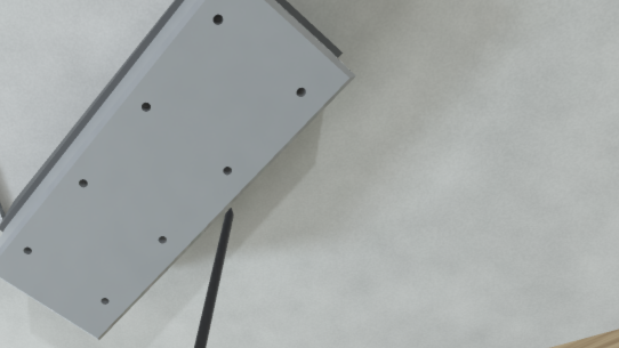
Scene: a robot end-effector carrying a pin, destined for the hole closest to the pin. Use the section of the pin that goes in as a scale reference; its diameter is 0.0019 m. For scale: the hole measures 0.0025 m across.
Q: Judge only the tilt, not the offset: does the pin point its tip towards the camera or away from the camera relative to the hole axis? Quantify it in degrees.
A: Towards, 3.8°

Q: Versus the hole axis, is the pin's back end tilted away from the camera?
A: Yes

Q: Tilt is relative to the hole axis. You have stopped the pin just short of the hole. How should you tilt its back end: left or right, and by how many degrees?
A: Right, 11.8°

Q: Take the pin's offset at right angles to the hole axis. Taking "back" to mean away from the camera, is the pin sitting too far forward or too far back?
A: too far forward

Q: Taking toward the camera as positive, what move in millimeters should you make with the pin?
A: -7.0 mm
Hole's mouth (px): (227, 170)
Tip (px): (231, 208)
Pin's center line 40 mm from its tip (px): (202, 335)
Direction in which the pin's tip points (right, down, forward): [0.20, -0.54, 0.81]
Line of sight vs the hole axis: 23.6°
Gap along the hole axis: 36.4 mm
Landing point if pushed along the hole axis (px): (220, 148)
